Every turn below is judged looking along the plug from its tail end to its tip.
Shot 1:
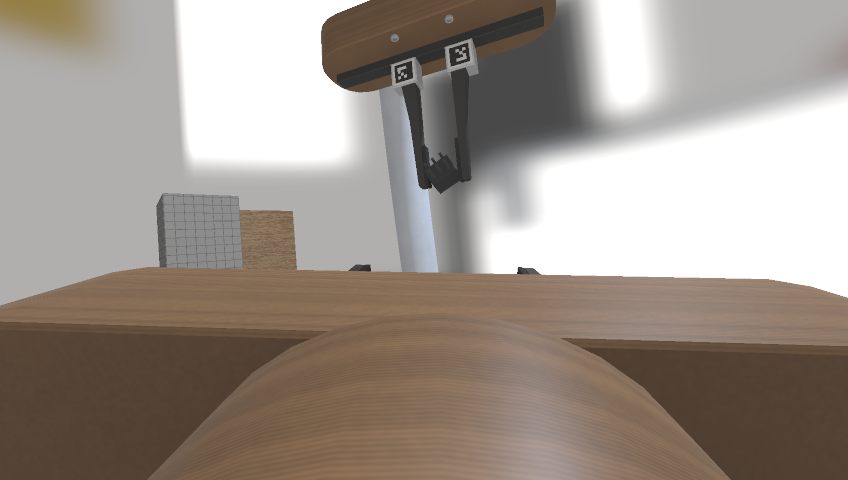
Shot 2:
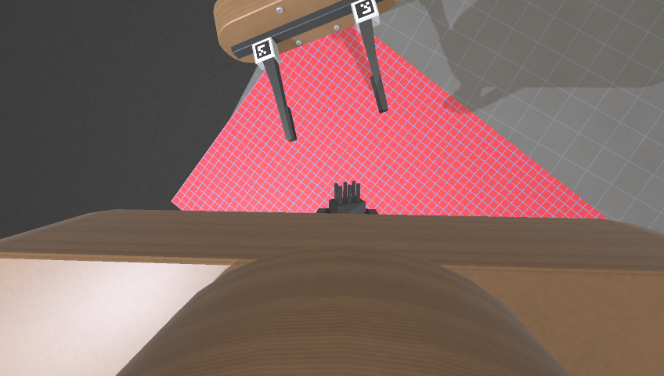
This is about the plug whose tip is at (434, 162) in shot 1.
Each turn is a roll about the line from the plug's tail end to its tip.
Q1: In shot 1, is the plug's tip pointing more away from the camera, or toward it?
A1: Toward
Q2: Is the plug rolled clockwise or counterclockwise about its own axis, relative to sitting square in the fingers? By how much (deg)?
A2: Clockwise, 26°
